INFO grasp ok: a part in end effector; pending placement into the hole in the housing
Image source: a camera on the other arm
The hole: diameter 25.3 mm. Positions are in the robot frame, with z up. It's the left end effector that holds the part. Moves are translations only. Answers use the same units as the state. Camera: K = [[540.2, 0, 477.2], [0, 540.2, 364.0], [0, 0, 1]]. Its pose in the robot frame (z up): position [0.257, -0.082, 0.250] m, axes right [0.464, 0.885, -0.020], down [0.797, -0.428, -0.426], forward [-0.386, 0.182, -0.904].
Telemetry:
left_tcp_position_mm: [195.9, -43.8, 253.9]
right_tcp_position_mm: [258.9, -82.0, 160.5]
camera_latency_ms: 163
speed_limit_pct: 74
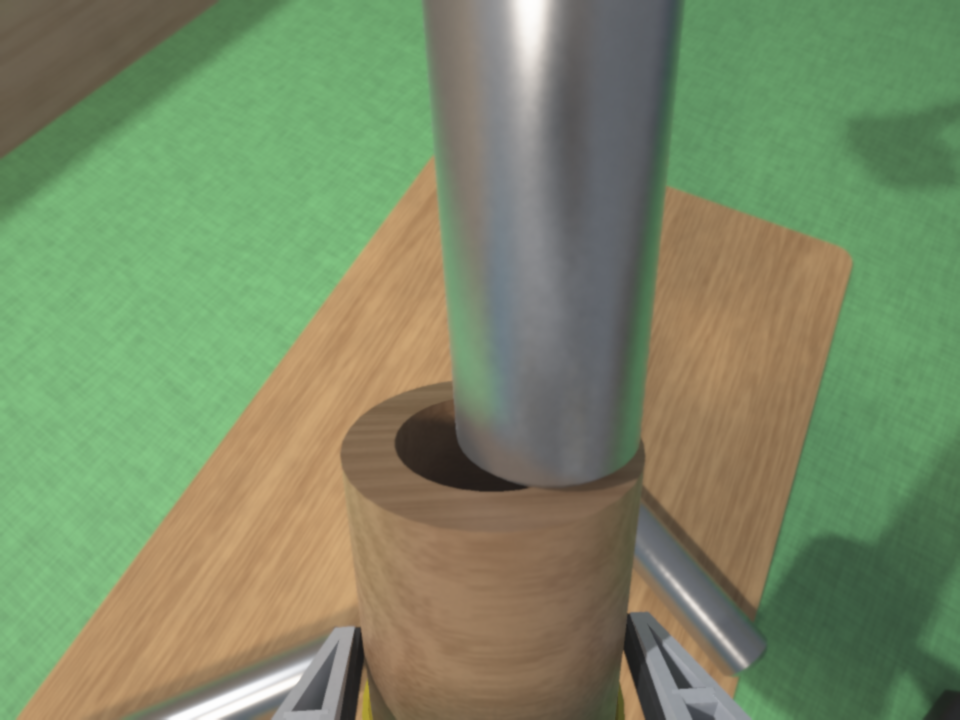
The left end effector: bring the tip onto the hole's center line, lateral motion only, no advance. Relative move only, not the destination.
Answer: [-5.2, -5.0, -2.2]
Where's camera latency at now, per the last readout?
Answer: 163 ms
